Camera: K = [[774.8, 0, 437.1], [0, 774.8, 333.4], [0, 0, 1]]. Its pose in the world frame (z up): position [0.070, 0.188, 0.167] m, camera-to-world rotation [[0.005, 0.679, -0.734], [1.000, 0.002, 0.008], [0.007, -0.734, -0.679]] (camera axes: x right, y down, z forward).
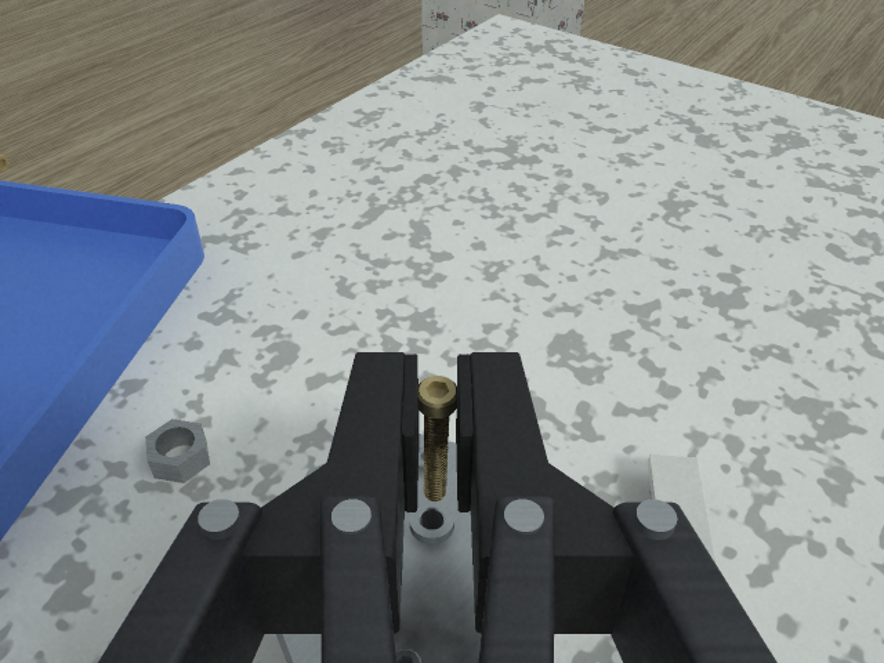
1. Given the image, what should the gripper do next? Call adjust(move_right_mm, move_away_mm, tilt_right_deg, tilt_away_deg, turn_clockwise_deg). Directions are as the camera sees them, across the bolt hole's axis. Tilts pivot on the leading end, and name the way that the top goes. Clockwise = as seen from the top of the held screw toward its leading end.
adjust(-0.5, 0.0, -1, 4, 0)

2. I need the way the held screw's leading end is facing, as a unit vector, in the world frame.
[-0.06, -0.01, -1.00]

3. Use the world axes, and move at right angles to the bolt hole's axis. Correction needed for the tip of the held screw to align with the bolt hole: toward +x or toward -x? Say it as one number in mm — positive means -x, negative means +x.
0

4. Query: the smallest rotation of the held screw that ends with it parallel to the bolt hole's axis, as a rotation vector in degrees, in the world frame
[1, -4, 0]

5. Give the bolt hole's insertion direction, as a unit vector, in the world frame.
[0.00, 0.00, -1.00]

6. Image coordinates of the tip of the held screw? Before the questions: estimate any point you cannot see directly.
(434, 492)

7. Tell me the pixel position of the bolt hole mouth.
(432, 518)

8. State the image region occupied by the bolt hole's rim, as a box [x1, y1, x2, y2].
[420, 508, 443, 528]

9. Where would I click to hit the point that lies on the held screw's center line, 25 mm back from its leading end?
(437, 402)

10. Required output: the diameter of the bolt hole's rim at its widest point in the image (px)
23 px

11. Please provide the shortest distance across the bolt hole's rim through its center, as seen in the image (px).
20 px

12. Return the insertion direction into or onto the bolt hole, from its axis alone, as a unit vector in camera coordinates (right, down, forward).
[-0.01, 0.73, 0.68]

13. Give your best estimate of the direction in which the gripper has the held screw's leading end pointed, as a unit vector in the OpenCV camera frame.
[-0.02, 0.69, 0.72]

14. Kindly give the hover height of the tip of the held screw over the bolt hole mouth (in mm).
8 mm

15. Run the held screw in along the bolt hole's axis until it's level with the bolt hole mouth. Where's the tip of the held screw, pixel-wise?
(434, 518)

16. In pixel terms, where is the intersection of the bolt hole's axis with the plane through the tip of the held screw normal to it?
(432, 492)

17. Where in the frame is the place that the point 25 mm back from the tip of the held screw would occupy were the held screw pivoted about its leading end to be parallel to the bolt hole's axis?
(435, 394)
